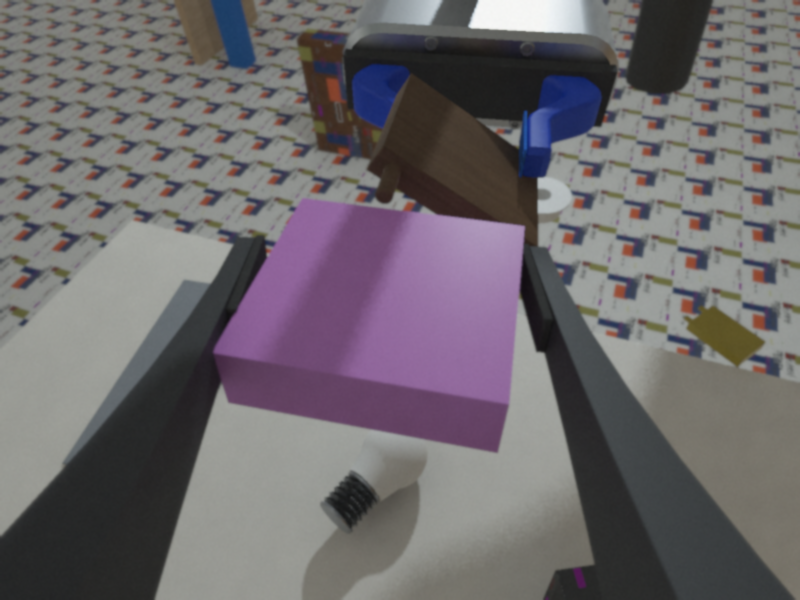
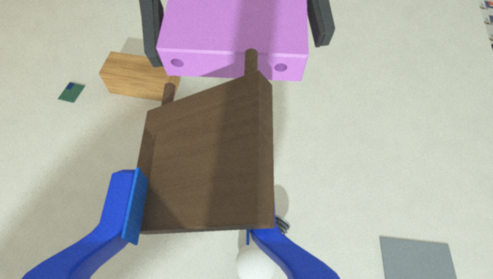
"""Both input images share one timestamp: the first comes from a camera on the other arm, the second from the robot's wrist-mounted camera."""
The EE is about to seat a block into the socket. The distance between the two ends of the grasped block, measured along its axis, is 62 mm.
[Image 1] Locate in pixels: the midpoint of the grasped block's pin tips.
[448, 238]
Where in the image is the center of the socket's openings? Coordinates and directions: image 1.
[416, 232]
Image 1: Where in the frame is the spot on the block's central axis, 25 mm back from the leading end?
[458, 188]
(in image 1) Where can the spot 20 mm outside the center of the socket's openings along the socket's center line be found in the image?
[428, 191]
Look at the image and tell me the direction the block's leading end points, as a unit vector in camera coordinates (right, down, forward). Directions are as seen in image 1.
[-0.17, 0.68, -0.71]
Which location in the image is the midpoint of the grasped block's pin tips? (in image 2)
[207, 69]
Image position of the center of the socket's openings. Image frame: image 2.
[228, 65]
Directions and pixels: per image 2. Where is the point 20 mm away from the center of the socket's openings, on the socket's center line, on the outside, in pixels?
[224, 108]
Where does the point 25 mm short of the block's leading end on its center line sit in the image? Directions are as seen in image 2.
[201, 124]
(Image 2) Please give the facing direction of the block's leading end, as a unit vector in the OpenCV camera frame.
[0.02, -0.91, 0.41]
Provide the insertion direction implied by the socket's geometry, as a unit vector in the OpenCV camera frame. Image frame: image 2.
[0.06, -0.91, 0.41]
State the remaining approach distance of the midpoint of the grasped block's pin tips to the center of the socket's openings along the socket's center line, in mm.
1.4 mm
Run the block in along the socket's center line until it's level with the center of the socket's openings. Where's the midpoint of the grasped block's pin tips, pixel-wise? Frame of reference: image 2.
[207, 66]
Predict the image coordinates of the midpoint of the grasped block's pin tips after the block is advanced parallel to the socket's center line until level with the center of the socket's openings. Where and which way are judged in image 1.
[448, 242]
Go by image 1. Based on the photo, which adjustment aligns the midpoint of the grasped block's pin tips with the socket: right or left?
left
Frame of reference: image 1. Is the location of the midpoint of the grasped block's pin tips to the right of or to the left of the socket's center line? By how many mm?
right, 8.8 mm
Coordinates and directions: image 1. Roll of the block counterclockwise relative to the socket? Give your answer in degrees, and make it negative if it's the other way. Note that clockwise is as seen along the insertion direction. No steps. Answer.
32
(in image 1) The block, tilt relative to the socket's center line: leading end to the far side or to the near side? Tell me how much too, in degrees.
0 degrees
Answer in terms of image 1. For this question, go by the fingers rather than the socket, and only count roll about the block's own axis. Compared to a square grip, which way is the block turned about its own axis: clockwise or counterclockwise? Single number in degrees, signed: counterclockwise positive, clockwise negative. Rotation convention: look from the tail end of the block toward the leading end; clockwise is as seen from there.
32
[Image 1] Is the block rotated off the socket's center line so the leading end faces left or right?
right
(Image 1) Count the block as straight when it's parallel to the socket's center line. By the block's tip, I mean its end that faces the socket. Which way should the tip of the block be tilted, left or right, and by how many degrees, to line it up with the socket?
Left, 2 degrees
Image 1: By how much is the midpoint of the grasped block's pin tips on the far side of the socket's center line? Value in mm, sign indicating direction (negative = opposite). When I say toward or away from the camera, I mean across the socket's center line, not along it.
0.2
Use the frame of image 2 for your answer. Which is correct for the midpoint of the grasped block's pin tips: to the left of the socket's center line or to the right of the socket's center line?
left
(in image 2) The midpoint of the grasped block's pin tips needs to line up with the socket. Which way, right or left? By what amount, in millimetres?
right, 8.3 mm
